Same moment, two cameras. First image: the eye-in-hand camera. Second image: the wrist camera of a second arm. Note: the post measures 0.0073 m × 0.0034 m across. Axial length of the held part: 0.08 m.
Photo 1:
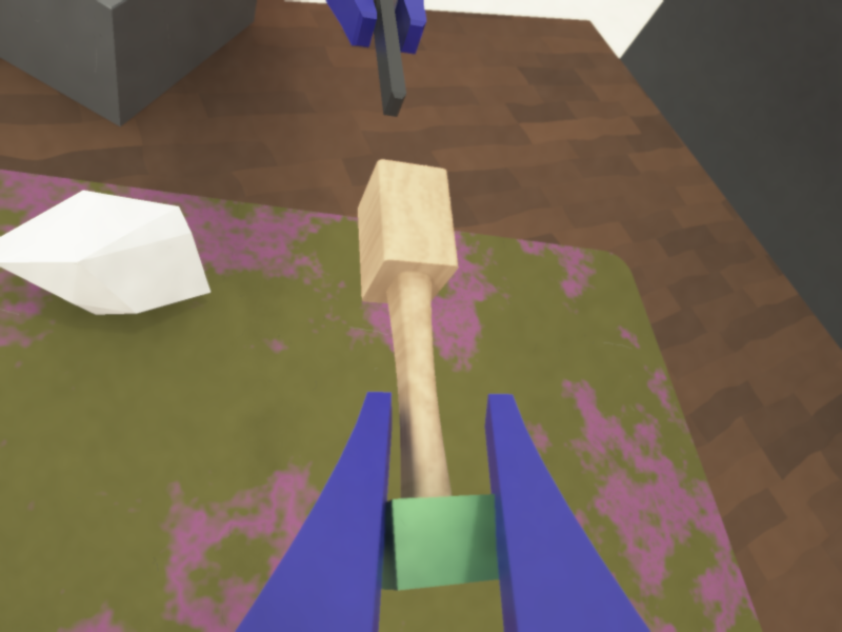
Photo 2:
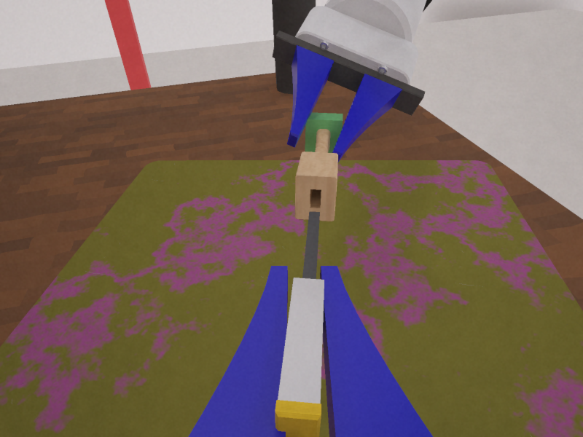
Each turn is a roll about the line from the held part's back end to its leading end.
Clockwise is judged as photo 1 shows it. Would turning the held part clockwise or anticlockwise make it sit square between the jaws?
anticlockwise
